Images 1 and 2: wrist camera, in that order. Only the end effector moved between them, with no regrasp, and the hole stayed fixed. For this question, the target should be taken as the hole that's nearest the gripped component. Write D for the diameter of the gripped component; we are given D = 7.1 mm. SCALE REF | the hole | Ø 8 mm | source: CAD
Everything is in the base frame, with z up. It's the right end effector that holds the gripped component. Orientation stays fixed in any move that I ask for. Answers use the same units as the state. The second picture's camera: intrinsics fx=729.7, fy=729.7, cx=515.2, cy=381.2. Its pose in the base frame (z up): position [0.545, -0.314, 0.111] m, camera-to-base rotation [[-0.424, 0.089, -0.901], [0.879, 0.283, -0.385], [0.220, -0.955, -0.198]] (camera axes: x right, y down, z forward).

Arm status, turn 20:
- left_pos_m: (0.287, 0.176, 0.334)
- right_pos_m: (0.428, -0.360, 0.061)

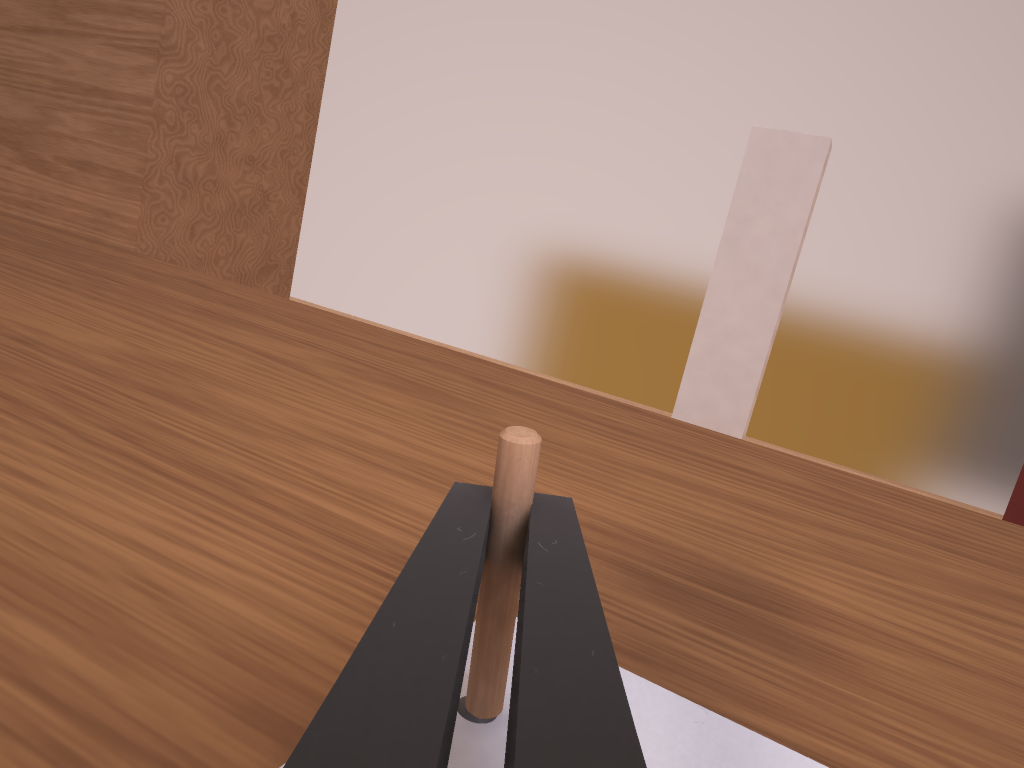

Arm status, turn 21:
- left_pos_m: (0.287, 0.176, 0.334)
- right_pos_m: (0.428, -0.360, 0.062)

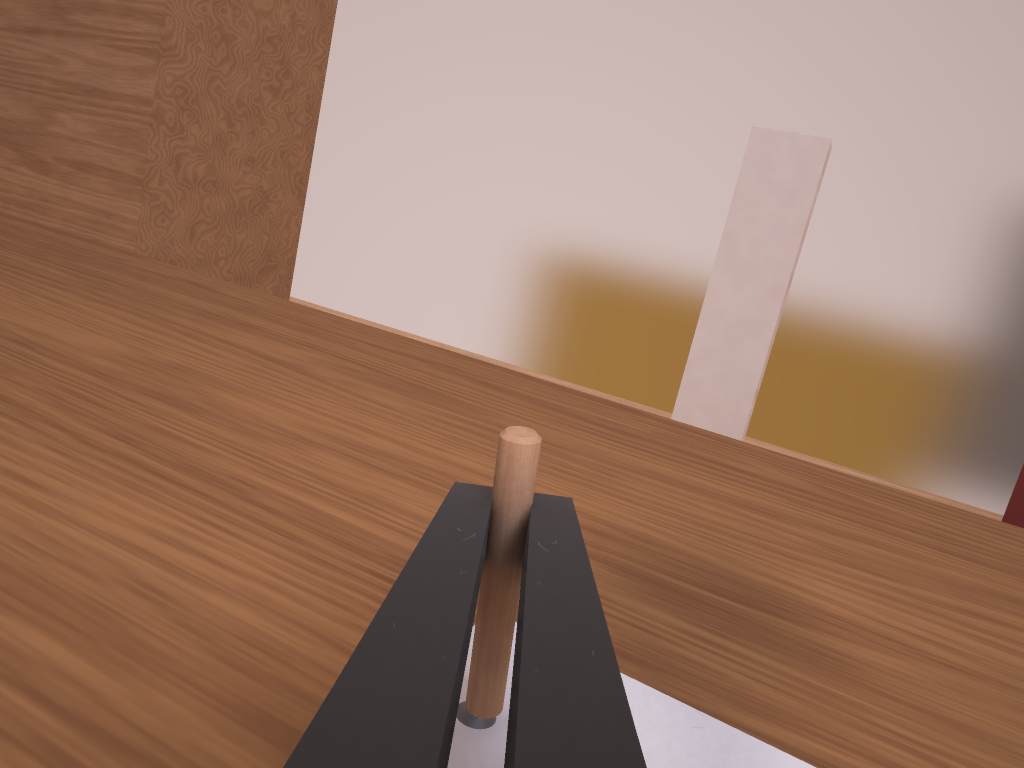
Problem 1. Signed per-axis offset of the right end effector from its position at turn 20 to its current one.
(0.000, 0.000, 0.001)
